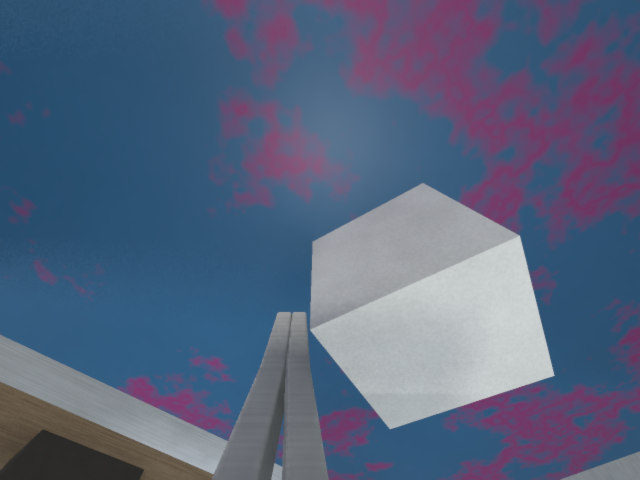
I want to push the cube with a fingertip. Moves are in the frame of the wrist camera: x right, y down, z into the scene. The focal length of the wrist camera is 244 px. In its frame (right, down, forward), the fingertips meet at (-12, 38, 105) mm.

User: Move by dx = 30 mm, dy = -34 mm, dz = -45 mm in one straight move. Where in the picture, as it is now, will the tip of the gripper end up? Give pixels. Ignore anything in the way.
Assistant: (392, 256)

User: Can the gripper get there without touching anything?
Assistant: No

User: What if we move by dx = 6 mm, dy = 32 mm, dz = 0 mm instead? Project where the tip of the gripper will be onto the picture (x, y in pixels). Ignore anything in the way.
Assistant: (306, 402)

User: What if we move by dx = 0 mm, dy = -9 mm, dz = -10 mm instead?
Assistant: (289, 313)

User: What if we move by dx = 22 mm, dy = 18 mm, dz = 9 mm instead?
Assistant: (341, 360)
